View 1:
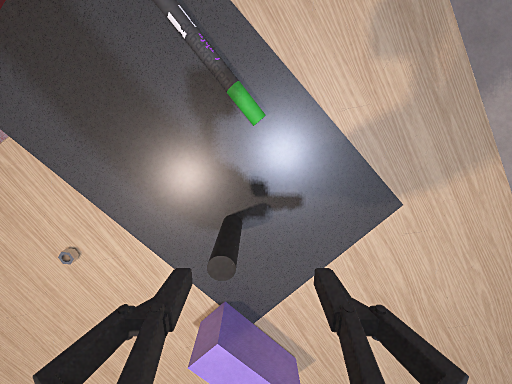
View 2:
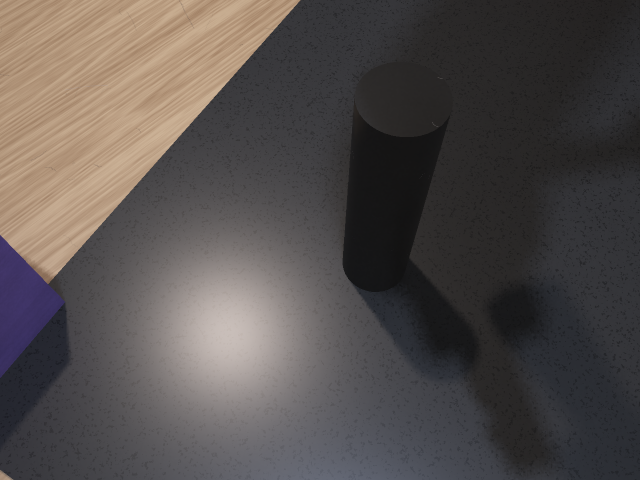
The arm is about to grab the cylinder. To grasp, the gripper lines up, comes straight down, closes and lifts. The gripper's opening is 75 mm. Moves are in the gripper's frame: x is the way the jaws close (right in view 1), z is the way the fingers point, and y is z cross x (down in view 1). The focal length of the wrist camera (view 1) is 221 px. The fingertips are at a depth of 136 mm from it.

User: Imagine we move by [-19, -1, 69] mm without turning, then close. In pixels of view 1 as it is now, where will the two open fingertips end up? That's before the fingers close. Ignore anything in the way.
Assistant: [192, 227] and [274, 227]

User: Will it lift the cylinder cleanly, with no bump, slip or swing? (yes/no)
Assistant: no
